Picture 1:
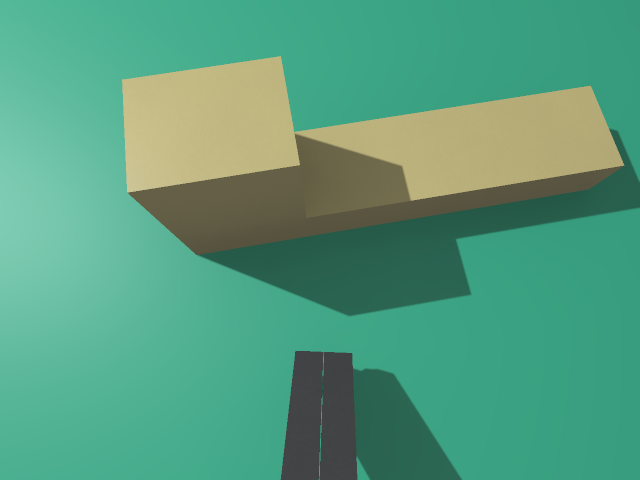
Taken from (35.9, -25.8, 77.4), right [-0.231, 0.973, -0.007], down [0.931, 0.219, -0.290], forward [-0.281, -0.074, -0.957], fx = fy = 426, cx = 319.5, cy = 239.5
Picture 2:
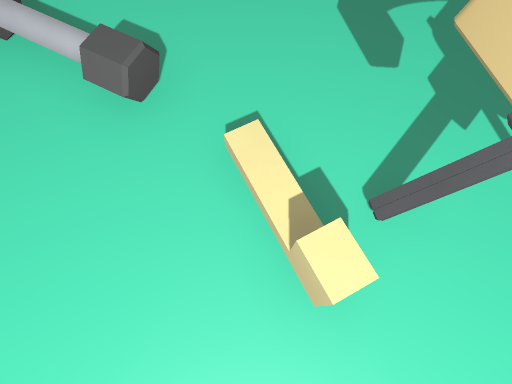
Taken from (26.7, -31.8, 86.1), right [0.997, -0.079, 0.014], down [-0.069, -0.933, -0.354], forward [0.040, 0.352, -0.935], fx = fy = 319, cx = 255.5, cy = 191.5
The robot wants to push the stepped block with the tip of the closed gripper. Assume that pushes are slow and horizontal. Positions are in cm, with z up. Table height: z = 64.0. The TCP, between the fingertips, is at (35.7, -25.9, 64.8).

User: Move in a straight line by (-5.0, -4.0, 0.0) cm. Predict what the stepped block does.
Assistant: It slides, and turns clockwise by about 20° (seen from above).

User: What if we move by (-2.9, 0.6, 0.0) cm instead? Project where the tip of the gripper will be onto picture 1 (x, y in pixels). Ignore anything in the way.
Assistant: (365, 267)

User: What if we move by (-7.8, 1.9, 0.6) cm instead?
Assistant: (437, 124)

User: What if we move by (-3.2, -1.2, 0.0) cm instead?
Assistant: (308, 244)
